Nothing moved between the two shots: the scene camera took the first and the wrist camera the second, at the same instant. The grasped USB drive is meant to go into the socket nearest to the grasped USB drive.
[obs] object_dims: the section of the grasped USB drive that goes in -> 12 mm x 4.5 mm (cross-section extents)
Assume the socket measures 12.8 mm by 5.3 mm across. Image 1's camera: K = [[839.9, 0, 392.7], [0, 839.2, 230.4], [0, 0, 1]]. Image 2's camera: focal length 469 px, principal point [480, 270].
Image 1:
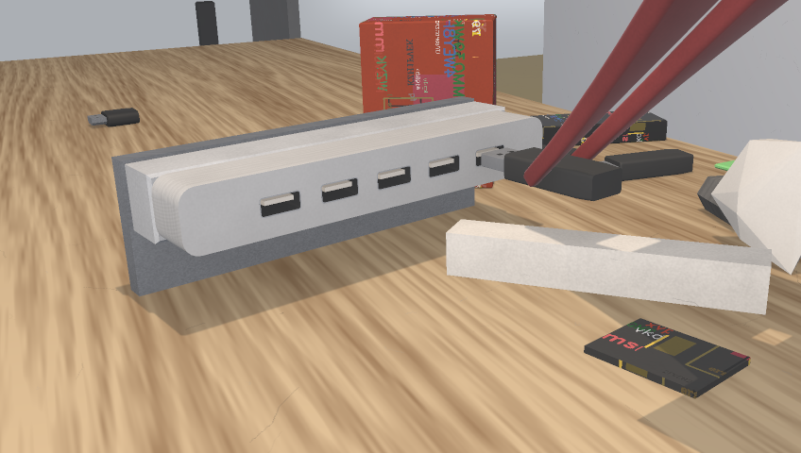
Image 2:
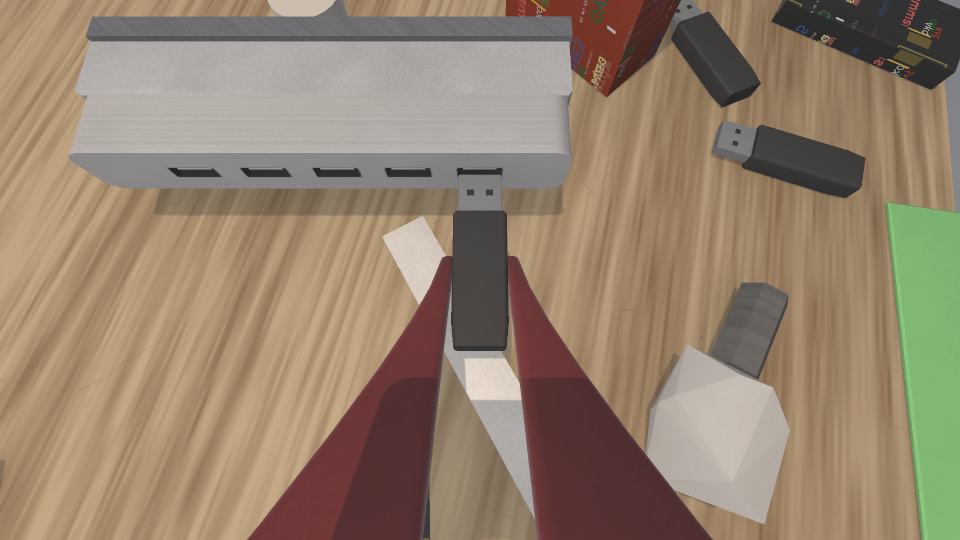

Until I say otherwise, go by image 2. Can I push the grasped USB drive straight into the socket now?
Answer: Yes. It's lined up and straight, so push it straight in.
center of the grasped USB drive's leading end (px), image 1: [493, 156]
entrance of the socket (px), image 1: [490, 155]
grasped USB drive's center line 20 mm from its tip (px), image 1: [536, 167]
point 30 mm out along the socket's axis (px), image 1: [555, 171]
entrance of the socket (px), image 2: [479, 172]
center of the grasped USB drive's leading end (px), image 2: [480, 178]
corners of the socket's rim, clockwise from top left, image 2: [456, 167], [502, 167], [501, 177], [457, 177]
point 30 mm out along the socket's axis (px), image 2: [479, 272]
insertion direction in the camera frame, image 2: [0.00, -0.95, 0.31]
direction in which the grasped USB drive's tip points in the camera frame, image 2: [0.00, -0.95, 0.31]
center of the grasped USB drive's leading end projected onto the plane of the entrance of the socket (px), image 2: [480, 172]
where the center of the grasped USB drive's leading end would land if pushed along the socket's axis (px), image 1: [490, 155]
